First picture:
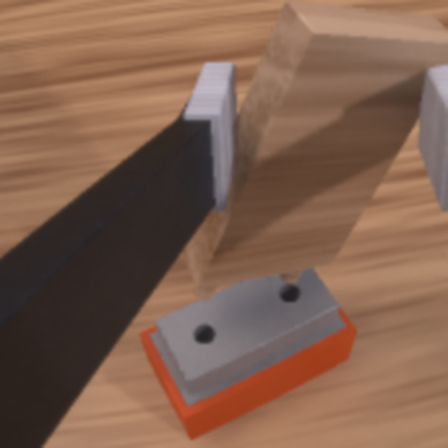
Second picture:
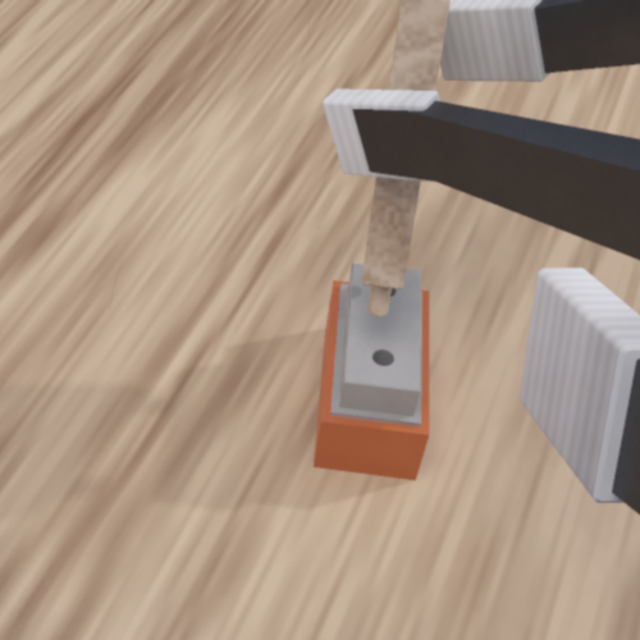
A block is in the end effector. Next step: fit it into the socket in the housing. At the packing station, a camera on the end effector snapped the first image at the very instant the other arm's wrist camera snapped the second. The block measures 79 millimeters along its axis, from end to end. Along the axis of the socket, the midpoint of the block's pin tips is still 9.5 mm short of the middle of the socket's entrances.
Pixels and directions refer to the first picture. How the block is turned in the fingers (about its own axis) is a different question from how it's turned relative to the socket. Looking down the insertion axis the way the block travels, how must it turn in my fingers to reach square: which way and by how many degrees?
Clockwise, 31 degrees
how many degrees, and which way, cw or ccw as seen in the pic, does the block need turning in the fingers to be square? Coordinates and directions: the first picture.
31° cw
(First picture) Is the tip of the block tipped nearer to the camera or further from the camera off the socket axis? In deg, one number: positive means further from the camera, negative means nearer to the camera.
-11
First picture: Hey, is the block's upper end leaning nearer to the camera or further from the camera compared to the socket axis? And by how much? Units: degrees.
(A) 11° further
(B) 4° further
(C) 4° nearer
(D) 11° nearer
A
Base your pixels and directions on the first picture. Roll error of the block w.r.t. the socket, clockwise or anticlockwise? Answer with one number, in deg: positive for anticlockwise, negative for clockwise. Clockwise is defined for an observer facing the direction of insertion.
-3
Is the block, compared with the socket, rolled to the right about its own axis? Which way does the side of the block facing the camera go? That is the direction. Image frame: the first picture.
no
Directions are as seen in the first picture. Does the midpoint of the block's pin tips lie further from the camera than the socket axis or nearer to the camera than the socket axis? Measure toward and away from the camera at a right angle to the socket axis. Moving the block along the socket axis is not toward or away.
further
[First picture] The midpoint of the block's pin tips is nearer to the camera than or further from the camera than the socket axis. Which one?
further
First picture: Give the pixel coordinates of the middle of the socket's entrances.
(247, 313)
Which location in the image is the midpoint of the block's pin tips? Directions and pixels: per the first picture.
(246, 285)
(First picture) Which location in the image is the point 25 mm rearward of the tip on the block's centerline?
(280, 219)
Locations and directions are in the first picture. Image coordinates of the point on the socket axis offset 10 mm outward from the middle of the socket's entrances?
(247, 295)
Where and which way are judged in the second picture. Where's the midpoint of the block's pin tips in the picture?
(379, 294)
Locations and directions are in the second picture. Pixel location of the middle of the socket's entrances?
(384, 322)
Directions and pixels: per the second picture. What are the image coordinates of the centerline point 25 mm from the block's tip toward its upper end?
(392, 205)
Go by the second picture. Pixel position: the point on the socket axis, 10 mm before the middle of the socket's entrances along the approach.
(390, 297)
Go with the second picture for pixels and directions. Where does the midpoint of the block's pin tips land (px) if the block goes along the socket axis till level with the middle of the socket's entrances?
(374, 318)
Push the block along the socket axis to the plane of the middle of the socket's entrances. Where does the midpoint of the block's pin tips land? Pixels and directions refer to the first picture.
(246, 303)
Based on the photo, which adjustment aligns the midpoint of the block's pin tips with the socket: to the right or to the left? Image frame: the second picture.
right
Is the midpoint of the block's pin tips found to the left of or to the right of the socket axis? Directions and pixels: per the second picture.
left
